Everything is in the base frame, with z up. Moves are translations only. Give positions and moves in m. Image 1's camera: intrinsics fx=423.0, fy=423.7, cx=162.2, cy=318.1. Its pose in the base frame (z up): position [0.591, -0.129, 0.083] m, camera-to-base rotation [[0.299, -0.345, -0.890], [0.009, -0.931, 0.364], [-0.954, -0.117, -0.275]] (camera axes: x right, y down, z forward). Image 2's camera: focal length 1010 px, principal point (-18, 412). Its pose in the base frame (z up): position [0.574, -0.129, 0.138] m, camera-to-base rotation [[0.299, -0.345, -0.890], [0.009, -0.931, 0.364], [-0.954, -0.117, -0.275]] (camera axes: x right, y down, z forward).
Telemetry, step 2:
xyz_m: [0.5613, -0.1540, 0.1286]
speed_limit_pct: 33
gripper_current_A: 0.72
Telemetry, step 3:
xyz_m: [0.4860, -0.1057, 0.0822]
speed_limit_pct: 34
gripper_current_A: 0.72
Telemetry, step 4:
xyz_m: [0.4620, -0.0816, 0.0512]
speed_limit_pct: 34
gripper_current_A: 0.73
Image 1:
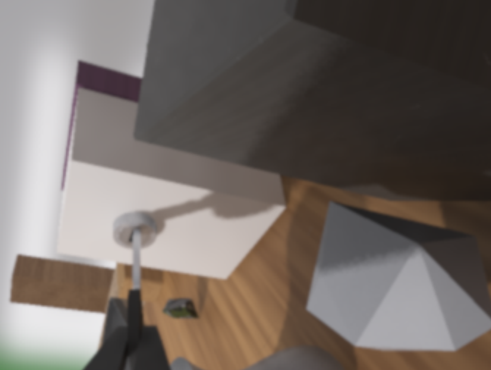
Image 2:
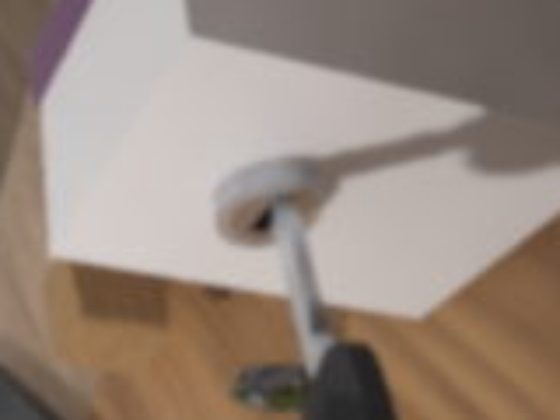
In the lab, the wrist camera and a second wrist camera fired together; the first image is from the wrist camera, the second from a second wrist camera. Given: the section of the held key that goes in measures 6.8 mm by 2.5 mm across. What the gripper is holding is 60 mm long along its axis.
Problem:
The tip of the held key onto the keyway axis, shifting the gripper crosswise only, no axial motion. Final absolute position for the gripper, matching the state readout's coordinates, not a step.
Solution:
[0.4582, -0.0820, 0.0512]

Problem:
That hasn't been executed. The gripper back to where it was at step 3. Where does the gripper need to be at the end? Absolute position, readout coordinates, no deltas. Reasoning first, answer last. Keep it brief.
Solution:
Now at [0.4620, -0.0816, 0.0512]
Move by [0.0240, -0.0241, 0.0310]
x: 0.4620 + 0.0240 = 0.4860
y: -0.0816 - 0.0241 = -0.1057
z: 0.0512 + 0.0310 = 0.0822
Final answer: [0.4860, -0.1057, 0.0822]
